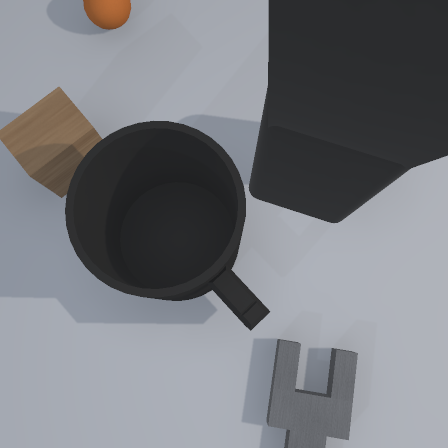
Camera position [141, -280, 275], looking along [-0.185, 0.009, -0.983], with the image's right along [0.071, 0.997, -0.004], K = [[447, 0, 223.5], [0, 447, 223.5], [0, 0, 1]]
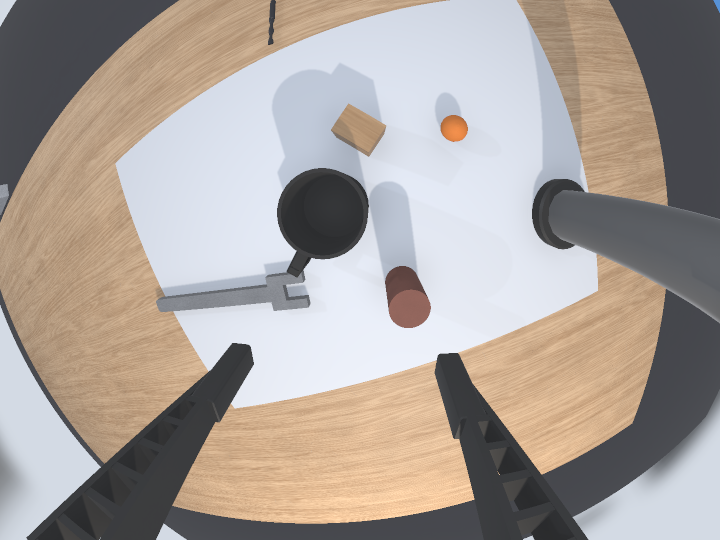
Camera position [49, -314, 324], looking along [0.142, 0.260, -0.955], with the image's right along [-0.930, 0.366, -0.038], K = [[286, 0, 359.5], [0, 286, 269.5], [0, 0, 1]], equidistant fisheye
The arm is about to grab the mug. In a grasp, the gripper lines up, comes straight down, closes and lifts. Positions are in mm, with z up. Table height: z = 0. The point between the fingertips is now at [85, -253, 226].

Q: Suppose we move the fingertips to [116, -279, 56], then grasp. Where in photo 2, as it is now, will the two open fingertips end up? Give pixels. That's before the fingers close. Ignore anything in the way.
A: [280, 244] and [360, 246]

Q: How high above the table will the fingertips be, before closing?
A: 56 mm

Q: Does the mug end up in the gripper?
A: Yes.

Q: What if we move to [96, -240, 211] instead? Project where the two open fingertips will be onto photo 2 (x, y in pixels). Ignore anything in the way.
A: [259, 365] and [415, 373]

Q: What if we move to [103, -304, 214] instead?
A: [185, 258] and [354, 261]

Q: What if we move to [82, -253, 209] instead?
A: [270, 334] and [435, 340]

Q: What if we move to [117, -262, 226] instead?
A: [194, 353] and [358, 370]

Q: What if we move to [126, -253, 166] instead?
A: [236, 320] and [353, 327]

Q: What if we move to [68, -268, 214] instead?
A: [276, 303] and [458, 309]

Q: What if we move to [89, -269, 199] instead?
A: [252, 302] and [409, 309]

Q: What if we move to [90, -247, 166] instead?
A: [285, 313] and [411, 317]
